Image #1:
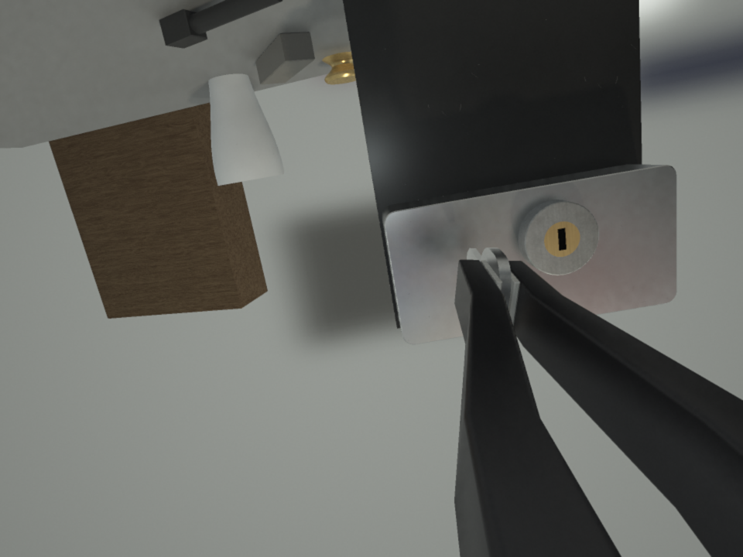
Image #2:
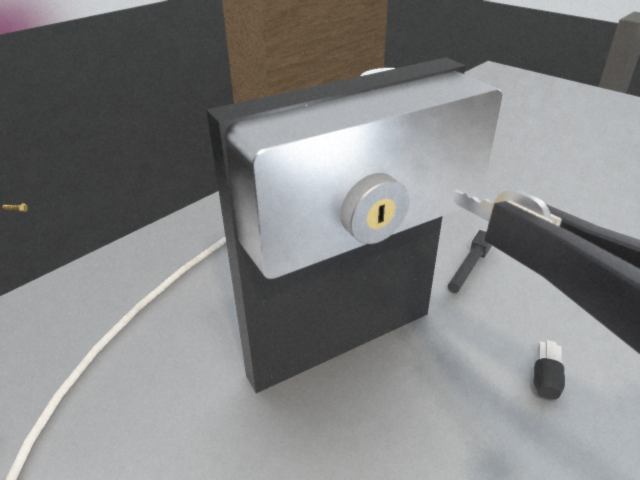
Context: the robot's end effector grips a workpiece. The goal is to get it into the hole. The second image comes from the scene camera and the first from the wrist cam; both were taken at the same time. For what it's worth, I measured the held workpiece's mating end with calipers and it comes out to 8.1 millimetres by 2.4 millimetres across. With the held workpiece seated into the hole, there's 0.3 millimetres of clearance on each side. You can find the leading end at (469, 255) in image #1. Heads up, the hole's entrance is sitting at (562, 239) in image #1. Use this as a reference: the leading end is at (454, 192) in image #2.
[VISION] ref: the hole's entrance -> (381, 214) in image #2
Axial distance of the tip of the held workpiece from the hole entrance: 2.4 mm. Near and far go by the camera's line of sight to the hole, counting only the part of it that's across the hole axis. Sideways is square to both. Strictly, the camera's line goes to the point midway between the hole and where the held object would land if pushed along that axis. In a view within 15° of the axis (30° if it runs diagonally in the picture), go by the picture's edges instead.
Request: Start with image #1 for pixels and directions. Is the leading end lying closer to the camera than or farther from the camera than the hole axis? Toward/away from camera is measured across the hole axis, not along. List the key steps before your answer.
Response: Image #1: leading end at (469, 255), hole at (562, 239)
Image #2: leading end at (454, 192), hole at (381, 214)
Let g be the gap along the axis, d the offset away from image #1's camera, and s the offset downward in image #1
s ≈ 23.3 mm
In image #1 it looks -27.8 mm out along the axis: 0.43 g + 0.9 d - 0.13 s = -27.8
In image #2 it looks 18.3 mm out along the axis: 0.75 g - 0.65 d - 0.1 s = 18.3
Solving: g = 2.6 mm, d = -28.8 mm
Answer: closer
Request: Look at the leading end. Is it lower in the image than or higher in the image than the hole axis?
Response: lower
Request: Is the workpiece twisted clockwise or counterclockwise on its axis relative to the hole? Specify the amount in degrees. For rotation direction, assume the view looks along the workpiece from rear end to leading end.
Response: clockwise, 11 degrees
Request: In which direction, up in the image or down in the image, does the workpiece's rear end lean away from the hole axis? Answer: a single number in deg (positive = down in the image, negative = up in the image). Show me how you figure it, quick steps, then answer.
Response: Leading end at (469, 255)
10 mm back along its center line: (475, 264)
If it were straight, that would be at (475, 261)
The difference has a component of 2.6 px down in the image
At about 2.73 px/mm, that's 2.6 / 2.73 = 1.0 mm
Its rear end leans asin(1.0 / 10) = 6° that way, so its leading end points up in the image
Answer: 6
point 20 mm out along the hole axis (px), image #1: (585, 248)
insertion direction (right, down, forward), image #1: [-0.01, -0.25, 0.97]
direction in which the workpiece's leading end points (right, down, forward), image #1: [-0.01, -0.35, 0.94]
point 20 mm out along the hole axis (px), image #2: (411, 239)
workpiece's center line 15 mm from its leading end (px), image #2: (480, 205)
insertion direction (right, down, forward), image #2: [-0.50, -0.51, 0.70]
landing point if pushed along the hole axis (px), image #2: (450, 190)
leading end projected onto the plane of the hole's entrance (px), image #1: (468, 254)
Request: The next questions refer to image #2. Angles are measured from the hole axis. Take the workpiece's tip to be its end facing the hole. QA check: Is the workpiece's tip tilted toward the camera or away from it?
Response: The tip is tilted 3° away from the camera.
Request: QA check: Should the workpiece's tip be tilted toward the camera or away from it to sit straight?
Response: The tip should be tilted 3° toward the camera.
